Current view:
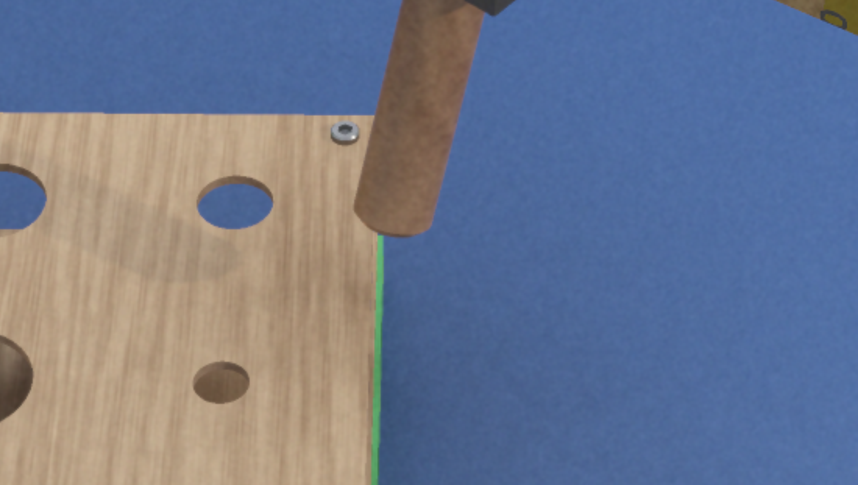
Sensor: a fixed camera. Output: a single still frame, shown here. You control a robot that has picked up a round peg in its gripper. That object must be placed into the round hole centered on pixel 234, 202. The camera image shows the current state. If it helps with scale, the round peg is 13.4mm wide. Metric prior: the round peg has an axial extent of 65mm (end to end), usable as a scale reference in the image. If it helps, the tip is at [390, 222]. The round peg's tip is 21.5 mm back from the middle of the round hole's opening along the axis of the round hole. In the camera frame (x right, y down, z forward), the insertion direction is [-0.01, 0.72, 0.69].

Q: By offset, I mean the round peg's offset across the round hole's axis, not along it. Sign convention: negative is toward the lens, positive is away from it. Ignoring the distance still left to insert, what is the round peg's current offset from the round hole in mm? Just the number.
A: -28.0
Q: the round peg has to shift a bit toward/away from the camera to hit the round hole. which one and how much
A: away, 28.0 mm
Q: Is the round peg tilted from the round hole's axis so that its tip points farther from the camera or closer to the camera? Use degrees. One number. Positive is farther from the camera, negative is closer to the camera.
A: -16.3
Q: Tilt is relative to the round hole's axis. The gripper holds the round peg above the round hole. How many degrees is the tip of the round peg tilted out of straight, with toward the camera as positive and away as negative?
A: +16.3°
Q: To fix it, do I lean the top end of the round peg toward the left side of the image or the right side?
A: Left side
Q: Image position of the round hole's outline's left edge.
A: [196, 203]
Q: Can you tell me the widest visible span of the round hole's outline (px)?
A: 77
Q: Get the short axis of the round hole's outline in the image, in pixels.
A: 53
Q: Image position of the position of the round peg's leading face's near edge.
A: [393, 237]
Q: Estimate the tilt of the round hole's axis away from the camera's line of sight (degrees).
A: 45.7
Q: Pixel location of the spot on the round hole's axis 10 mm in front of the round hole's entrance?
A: [232, 161]
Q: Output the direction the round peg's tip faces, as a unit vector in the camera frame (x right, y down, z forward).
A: [-0.22, 0.87, 0.44]
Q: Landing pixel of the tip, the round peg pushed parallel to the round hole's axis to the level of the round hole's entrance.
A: [391, 311]
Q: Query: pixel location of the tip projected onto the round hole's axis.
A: [229, 113]
